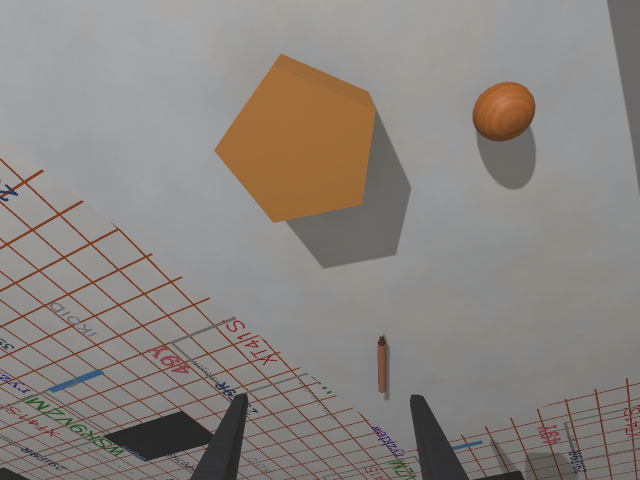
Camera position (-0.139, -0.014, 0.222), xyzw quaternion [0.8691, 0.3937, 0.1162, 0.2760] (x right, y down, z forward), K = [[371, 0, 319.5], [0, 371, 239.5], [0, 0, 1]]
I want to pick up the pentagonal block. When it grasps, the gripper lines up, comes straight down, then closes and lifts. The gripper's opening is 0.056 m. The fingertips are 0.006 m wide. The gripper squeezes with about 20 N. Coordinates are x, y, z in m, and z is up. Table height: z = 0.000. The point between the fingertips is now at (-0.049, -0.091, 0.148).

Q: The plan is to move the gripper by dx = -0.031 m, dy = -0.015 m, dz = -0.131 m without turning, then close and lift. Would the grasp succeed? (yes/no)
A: no

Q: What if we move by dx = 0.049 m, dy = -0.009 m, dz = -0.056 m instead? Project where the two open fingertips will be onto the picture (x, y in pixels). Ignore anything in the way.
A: (322, 348) and (428, 348)

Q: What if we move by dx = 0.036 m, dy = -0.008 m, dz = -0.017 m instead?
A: (304, 404) and (434, 405)
